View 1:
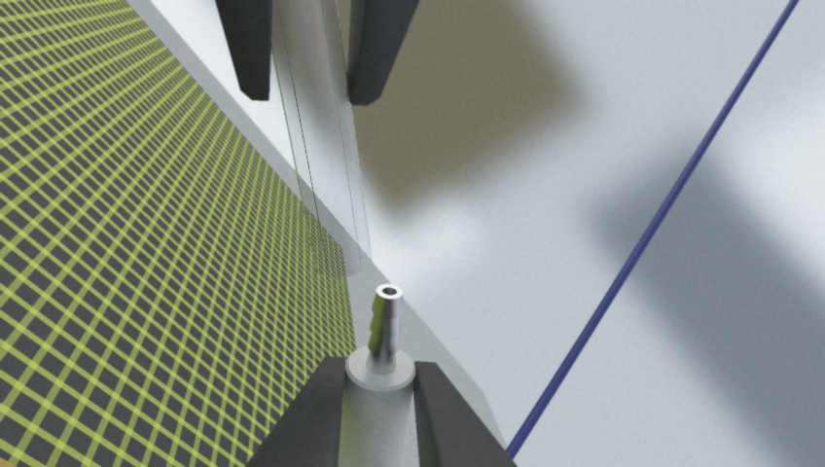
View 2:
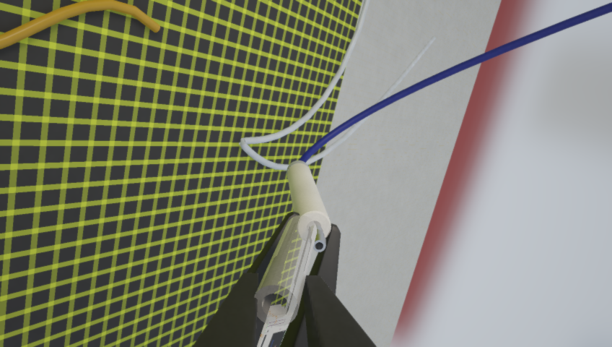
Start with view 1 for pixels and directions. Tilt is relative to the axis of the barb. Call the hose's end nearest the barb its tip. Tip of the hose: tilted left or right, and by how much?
Right by 11°
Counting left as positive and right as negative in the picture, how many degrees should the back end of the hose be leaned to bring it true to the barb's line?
-11°
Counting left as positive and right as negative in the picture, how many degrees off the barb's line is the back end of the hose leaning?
11°
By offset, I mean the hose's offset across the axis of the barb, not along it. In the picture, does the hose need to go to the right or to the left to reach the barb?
It needs to go to the right.
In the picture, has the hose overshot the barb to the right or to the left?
It has overshot to the left.
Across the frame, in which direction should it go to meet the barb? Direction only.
right
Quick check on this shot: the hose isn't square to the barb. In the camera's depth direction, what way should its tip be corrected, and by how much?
Toward the camera, 4°
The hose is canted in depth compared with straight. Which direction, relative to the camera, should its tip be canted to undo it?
Toward the camera
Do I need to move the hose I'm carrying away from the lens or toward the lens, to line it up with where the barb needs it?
I need to move it toward the lens.
